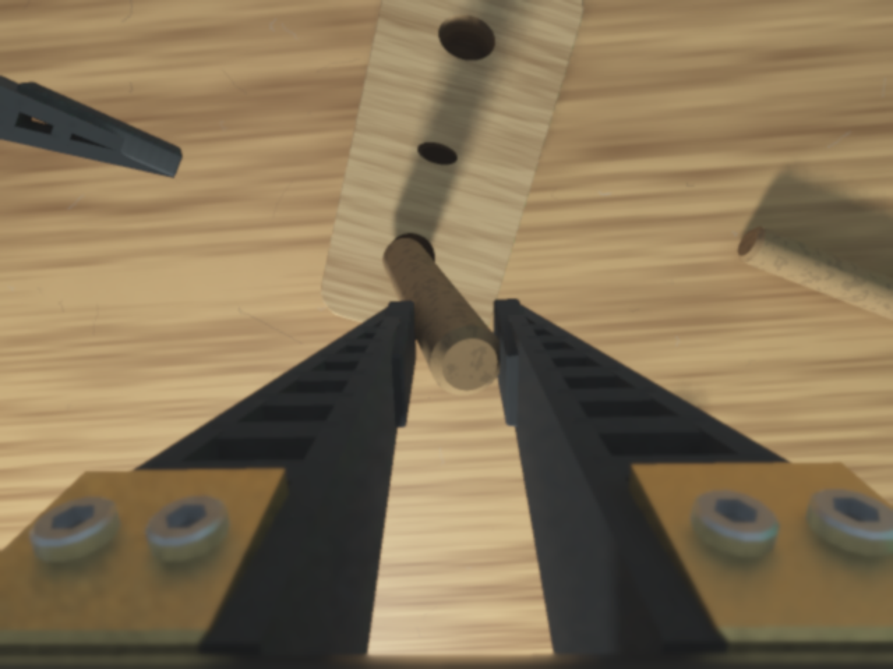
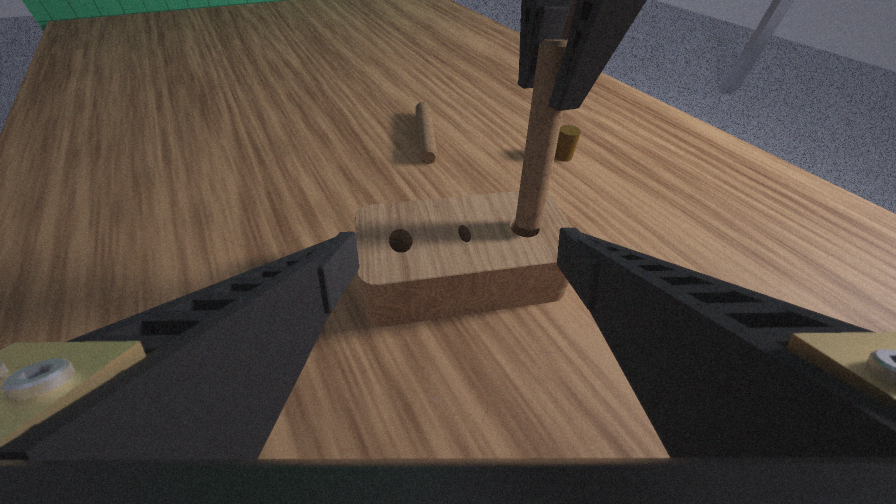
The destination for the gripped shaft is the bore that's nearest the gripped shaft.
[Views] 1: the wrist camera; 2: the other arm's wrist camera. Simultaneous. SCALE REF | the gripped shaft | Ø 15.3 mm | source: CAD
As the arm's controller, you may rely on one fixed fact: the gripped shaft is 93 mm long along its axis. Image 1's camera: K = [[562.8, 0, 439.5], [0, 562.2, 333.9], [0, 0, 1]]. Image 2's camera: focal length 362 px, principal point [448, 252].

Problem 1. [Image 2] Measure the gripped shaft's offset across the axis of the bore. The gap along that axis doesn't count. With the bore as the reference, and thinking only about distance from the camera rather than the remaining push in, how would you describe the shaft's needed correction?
Further from the camera
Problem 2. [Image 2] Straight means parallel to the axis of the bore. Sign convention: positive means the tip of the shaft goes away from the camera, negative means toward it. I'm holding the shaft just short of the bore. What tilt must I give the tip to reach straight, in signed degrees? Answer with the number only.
12
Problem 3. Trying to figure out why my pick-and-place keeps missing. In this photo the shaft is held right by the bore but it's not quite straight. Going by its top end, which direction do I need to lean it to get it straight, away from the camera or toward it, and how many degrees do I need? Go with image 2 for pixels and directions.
Toward the camera, 12°
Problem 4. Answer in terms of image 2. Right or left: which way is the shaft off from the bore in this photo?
It's off to the right.
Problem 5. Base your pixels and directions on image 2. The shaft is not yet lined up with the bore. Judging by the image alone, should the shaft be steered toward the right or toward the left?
Toward the left
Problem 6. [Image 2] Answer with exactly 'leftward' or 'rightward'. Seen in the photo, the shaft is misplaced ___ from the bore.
rightward
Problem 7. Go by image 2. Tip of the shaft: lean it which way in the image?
Left
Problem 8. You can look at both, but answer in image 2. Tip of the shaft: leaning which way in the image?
Right
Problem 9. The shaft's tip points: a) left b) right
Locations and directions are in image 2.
b
